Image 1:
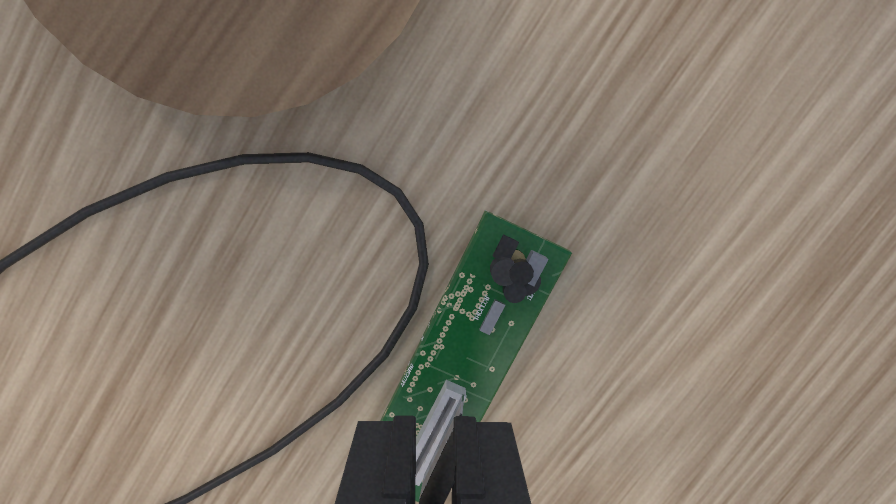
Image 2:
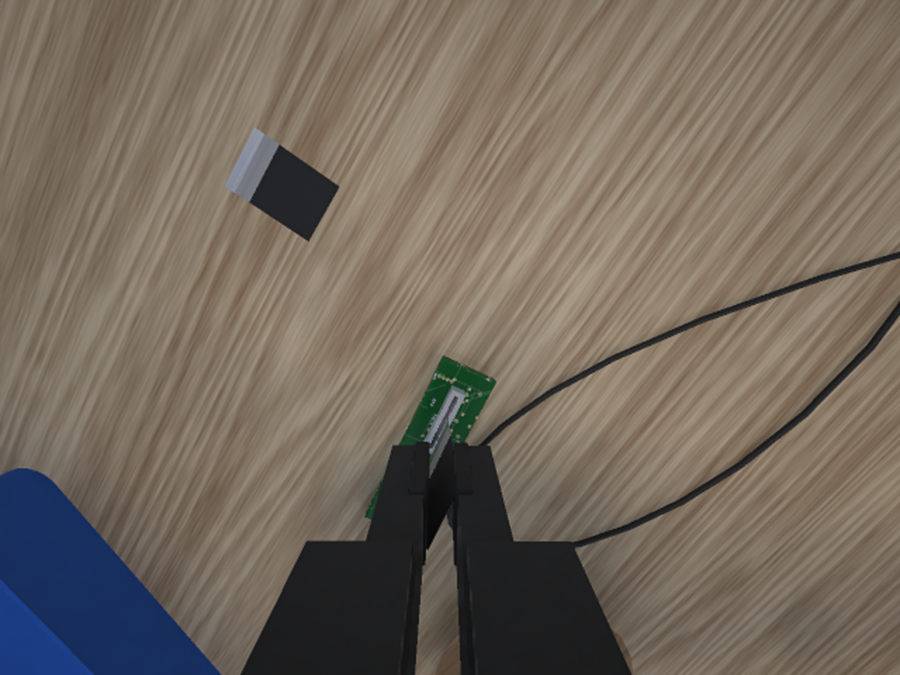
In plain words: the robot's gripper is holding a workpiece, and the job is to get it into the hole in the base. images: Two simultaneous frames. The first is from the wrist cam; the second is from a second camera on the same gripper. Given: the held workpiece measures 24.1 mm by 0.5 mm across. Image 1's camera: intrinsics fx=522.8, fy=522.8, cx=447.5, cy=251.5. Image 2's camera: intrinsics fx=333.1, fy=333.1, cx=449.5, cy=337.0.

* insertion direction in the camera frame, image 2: [-0.02, -0.22, 0.98]
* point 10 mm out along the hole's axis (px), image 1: (432, 461)
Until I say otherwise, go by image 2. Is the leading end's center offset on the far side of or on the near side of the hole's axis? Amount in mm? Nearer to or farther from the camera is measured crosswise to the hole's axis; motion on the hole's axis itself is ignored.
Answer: far side, 6 mm
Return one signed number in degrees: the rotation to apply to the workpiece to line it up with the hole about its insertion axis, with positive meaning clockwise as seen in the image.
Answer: 2
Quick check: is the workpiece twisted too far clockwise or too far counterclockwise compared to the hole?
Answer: counterclockwise
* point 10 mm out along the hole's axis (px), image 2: (443, 435)
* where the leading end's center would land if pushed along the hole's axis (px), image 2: (436, 436)
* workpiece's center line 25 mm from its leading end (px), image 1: (433, 498)
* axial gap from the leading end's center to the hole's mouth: 8 mm
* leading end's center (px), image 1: (443, 435)
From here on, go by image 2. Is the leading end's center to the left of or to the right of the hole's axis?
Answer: left
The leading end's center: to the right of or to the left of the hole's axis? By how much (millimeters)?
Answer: left, 3 mm
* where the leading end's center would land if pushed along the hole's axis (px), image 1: (443, 417)
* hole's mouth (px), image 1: (432, 438)
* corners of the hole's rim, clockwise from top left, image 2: (454, 396), (458, 397), (432, 449), (428, 447)
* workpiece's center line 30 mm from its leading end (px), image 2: (442, 505)
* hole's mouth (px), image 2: (443, 423)
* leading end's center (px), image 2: (435, 447)
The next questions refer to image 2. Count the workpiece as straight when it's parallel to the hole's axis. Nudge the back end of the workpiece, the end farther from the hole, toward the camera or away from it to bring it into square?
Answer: Toward the camera
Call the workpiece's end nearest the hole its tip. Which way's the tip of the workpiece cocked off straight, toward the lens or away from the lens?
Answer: Toward
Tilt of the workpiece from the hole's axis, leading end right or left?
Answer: left
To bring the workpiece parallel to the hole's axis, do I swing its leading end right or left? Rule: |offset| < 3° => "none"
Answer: right
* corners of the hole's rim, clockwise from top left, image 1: (450, 397), (456, 400), (415, 477), (409, 475)
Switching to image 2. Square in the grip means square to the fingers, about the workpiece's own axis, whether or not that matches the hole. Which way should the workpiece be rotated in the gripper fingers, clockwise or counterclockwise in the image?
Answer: Counterclockwise
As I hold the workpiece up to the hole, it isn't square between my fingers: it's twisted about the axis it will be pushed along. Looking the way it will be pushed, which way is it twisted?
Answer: Clockwise
